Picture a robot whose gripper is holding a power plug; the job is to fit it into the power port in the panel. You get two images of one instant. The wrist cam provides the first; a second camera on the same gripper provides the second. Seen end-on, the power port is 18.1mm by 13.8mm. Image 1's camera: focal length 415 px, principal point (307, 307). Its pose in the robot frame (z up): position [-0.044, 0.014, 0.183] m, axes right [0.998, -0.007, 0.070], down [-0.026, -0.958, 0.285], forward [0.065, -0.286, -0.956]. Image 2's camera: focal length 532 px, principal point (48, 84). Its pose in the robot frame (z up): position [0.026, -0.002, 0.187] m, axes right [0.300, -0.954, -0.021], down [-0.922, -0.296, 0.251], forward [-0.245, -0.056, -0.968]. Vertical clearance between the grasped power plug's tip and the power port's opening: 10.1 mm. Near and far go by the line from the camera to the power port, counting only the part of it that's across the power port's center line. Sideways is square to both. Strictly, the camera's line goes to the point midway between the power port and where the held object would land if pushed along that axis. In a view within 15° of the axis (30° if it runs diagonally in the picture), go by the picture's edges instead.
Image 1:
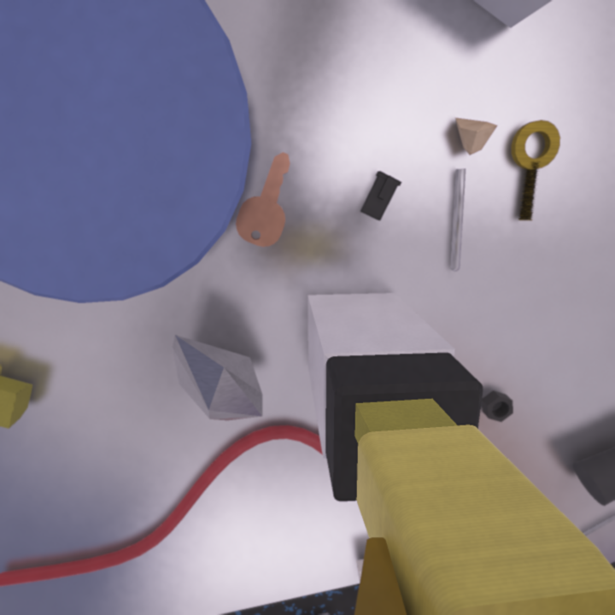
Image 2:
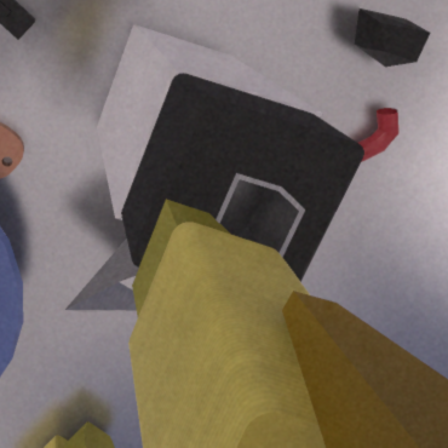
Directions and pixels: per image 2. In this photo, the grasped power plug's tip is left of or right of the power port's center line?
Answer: Left
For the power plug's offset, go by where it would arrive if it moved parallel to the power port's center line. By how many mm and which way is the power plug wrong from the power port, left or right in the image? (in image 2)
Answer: 14 mm left
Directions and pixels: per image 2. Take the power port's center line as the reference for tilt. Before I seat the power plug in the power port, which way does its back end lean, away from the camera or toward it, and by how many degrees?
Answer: Toward the camera, by 4 degrees.
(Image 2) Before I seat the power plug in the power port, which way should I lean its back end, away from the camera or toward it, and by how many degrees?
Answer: Away from the camera, by 4 degrees.
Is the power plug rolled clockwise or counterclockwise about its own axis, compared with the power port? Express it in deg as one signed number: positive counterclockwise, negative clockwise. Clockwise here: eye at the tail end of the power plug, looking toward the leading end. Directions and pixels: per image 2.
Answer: 0
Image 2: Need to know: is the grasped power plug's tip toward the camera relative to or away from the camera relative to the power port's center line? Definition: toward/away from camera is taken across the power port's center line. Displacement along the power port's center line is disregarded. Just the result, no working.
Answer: Toward
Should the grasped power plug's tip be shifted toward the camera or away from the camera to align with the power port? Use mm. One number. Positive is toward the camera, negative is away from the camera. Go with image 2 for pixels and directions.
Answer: -8
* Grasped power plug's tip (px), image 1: (392, 427)
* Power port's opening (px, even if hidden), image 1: (395, 456)
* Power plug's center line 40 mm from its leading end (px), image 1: (486, 577)
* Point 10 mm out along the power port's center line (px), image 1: (407, 482)
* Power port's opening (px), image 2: (253, 228)
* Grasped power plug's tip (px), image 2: (184, 254)
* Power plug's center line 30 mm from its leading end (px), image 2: (230, 372)
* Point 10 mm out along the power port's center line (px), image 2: (273, 257)
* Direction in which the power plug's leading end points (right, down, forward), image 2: [0.06, -0.19, 0.98]
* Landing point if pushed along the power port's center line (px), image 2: (172, 225)
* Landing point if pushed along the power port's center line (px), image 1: (382, 405)
